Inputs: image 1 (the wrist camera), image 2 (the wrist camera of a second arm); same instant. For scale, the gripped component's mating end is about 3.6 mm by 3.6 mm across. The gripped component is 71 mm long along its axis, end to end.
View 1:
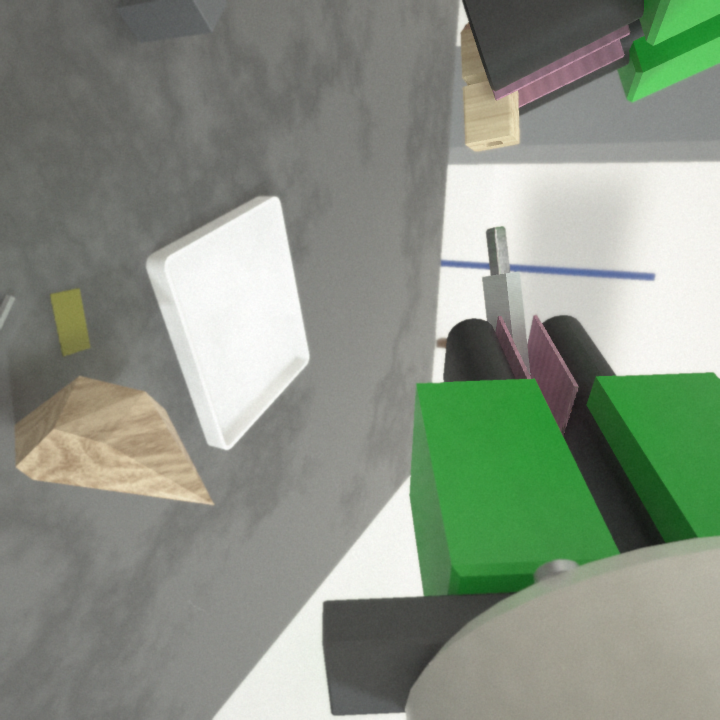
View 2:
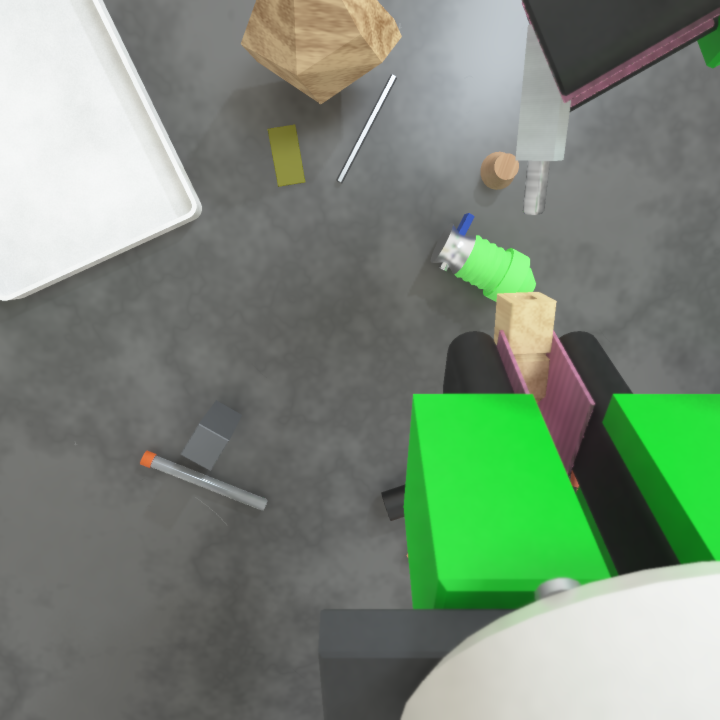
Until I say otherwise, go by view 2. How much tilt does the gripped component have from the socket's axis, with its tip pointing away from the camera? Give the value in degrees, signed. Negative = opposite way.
3.8

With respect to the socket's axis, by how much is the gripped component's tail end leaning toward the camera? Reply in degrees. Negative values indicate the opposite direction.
3.8
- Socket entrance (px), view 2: [525, 297]
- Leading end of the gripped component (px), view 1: [495, 227]

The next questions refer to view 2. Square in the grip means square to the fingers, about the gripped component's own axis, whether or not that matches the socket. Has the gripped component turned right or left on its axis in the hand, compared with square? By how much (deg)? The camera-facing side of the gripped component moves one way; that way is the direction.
Left, 24.4 degrees
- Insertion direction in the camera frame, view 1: [-0.08, -0.98, -0.17]
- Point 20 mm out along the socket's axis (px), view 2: [534, 203]

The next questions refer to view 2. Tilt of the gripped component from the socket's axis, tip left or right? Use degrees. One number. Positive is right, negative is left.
-1.1
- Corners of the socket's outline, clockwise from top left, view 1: [481, 143], [500, 140], [504, 143], [485, 147]
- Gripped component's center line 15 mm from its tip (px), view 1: [502, 293]
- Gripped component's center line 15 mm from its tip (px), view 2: [541, 136]
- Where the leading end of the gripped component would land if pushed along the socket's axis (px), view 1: [492, 143]
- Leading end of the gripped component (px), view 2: [533, 213]
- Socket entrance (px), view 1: [492, 143]
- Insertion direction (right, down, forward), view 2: [0.02, 0.94, 0.35]

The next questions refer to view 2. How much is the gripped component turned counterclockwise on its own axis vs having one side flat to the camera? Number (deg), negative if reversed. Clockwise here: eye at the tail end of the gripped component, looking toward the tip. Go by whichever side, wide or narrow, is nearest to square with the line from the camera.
-29.1
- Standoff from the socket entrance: 18.0 mm
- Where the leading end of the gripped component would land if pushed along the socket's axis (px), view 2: [525, 297]
